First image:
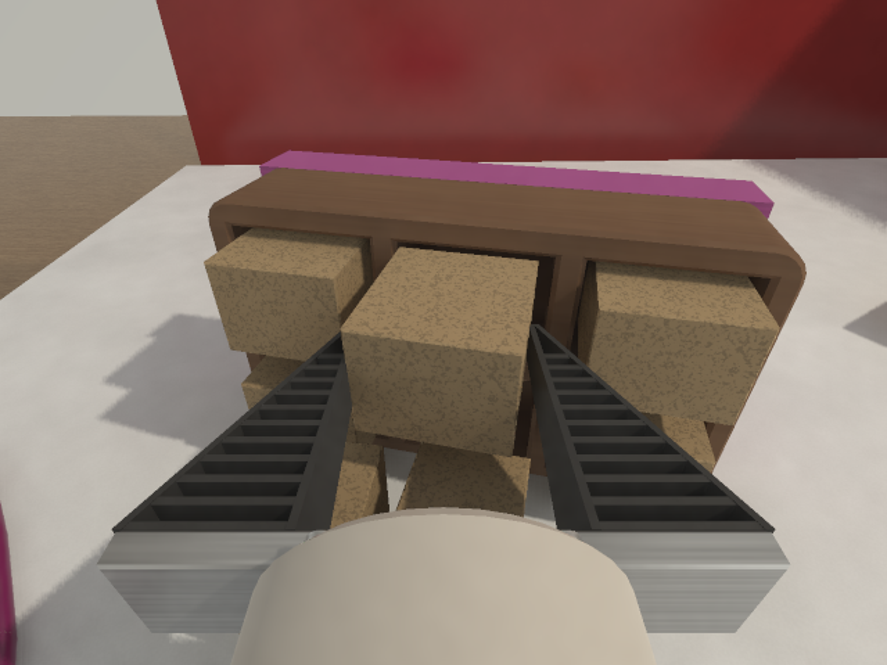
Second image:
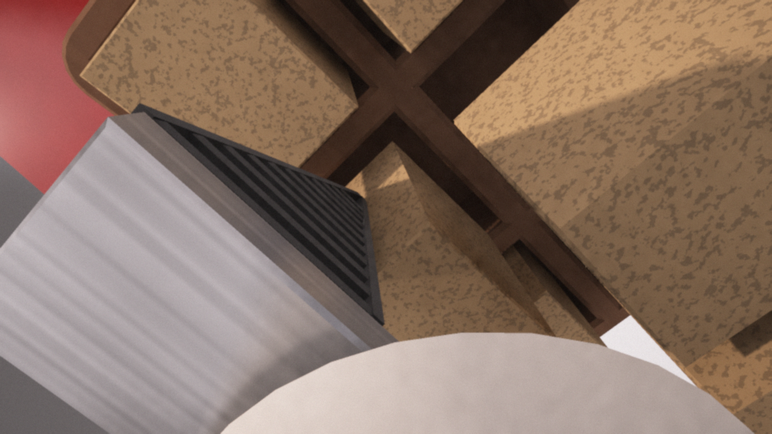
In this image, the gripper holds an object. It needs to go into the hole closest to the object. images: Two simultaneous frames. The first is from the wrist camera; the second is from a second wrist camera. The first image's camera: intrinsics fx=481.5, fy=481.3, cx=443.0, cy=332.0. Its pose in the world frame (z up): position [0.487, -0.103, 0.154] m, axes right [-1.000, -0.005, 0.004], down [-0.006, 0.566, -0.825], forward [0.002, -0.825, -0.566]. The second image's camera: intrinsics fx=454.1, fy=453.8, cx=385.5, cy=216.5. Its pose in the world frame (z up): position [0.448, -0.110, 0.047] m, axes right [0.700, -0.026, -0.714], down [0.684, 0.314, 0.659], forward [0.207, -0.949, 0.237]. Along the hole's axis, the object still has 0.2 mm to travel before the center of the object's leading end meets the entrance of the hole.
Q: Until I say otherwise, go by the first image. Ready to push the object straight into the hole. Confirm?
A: Yes. It's lined up and straight, so guide it straight in.
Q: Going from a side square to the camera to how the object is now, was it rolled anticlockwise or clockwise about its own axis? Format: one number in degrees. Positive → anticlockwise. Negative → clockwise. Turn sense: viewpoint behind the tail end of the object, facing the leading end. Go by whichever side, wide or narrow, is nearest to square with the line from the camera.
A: 16
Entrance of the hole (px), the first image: (470, 307)
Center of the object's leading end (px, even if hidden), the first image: (465, 300)
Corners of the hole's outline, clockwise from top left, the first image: (395, 243), (555, 259), (539, 365), (401, 346)
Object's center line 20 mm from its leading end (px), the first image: (452, 335)
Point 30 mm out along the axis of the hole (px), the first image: (450, 364)
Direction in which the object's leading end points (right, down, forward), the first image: [0.22, -0.55, 0.80]
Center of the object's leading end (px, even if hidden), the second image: (401, 228)
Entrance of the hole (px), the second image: (403, 219)
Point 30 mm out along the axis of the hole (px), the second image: (424, 279)
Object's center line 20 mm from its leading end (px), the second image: (413, 266)
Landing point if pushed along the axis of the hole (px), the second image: (401, 227)
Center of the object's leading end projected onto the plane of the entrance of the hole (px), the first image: (466, 300)
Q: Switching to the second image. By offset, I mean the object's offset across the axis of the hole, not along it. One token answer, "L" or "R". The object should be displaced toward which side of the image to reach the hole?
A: R
